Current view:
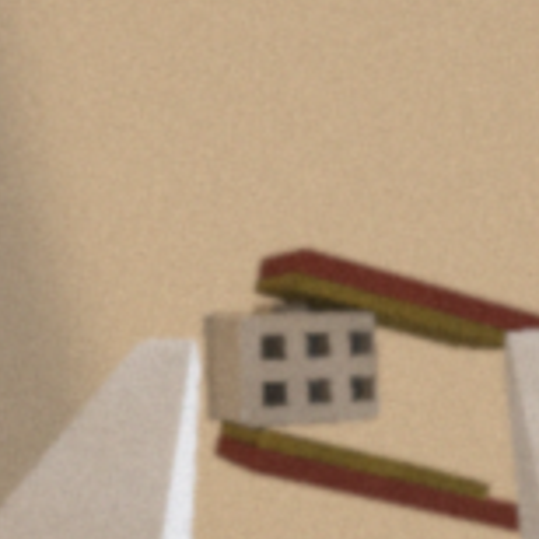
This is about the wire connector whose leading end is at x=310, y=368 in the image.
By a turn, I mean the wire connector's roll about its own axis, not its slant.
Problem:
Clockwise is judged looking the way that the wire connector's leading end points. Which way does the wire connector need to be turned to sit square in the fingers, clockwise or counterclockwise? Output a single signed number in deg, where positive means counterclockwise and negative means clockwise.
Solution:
+17
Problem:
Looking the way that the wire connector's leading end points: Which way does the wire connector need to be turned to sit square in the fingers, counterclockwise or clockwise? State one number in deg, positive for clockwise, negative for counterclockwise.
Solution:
-17
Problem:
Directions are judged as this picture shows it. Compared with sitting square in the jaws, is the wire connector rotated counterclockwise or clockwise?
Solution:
Counterclockwise
